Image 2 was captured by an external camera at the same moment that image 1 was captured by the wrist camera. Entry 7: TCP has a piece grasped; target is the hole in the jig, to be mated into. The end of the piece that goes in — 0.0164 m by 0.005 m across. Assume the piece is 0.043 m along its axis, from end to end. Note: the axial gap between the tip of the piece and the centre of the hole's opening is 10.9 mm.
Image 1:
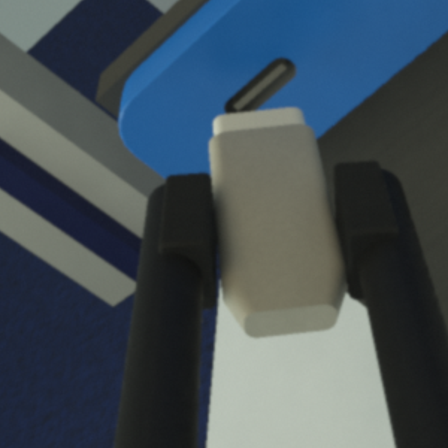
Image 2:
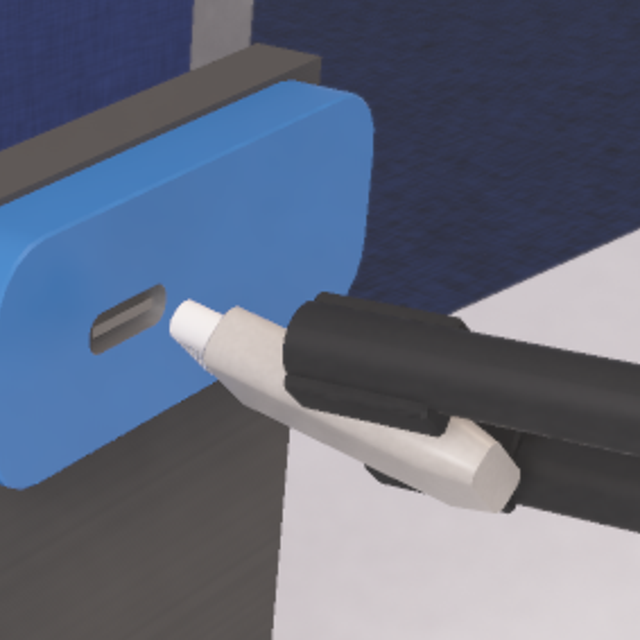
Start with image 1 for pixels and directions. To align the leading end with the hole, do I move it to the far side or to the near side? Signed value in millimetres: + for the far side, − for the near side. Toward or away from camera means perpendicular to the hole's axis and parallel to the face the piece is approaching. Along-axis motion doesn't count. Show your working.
Image 1: leading end at [258, 120], hole at [259, 89]
Image 2: leading end at [197, 335], hole at [128, 319]
Let g be the gap along the axis, d the offset away from image 1's camera, and s the offset to the right in image 1
s ≈ -0.9 mm
In image 1 it looks 5.5 mm out along the axis: 0.53 g + 0.85 d = 5.5
In image 2 it looks 8.9 mm out along the axis: 0.86 g - 0.12 d + 0.5 s = 8.9
Solving: g = 10.8 mm, d = -0.3 mm
Final answer: 0.3
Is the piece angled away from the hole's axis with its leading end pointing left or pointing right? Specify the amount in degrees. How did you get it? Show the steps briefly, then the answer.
Leading end at [258, 120]
30 mm back along its center line: [278, 248]
If it were straight, that would be at [269, 230]
The difference has a component of 7.3 px right
At about 6.54 px/mm, that's 7.3 / 6.54 = 1.1 mm
Its tail end leans asin(1.1 / 30) = 2° that way, so its leading end points left
Final answer: left, 2°
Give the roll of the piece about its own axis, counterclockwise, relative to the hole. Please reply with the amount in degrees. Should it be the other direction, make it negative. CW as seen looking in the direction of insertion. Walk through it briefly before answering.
Across its leading end, its midline runs from [213, 125] to [303, 115]
Matched to the hole, that would run from [226, 145] to [291, 94]
So it's rolled about 41° clockwise
Final answer: -41
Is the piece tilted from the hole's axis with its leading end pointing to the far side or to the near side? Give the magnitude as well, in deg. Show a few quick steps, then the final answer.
Leading end at [258, 120]
30 mm back along its center line: [278, 248]
If it were straight, that would be at [269, 230]
The difference has a component of 20.6 px to the far side
At about 5.08 px/mm, that's 20.6 / 5.08 = 4.1 mm
Its tail end leans asin(4.1 / 30) = 8° that way, so its leading end points to the near side
Final answer: near side, 8°
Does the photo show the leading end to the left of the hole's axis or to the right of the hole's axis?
left
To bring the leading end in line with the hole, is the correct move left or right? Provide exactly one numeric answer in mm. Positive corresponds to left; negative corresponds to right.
-0.9
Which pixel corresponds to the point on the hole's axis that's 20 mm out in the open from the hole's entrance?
[266, 150]
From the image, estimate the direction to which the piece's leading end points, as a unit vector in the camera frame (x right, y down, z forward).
[-0.08, -0.57, 0.82]
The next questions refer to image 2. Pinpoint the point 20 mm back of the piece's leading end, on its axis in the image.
[329, 398]
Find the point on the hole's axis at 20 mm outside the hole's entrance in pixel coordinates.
[262, 358]
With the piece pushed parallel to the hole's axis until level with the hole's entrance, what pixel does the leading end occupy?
[126, 314]
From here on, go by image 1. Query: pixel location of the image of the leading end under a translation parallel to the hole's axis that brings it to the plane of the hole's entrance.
[255, 89]
